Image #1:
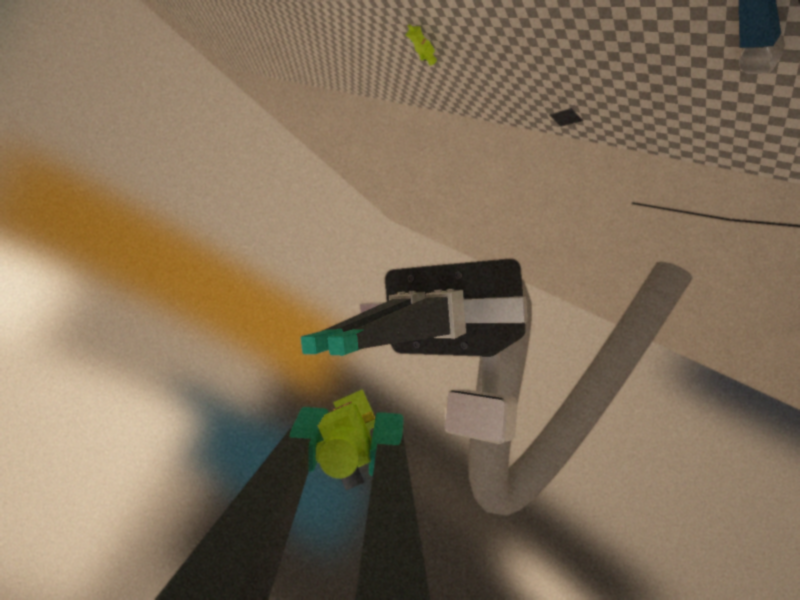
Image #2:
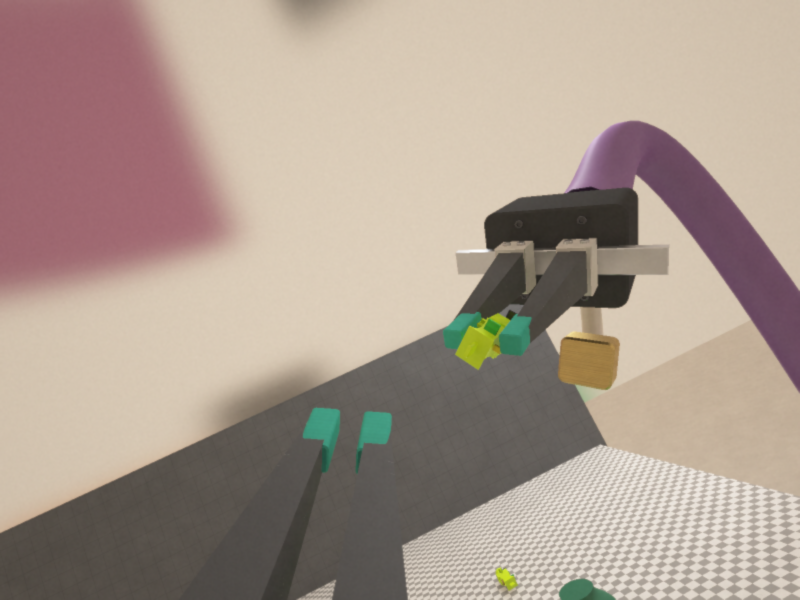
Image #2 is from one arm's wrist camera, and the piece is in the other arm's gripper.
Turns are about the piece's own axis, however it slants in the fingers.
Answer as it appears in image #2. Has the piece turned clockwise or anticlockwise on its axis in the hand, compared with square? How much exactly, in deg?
28° clockwise
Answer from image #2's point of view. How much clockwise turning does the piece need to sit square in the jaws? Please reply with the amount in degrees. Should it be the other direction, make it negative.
-28
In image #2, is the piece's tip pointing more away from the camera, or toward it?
Toward
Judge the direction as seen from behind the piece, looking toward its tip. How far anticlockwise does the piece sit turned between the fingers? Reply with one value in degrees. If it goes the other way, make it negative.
+28
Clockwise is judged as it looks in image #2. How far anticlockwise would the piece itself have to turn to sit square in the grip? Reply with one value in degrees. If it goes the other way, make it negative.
+28
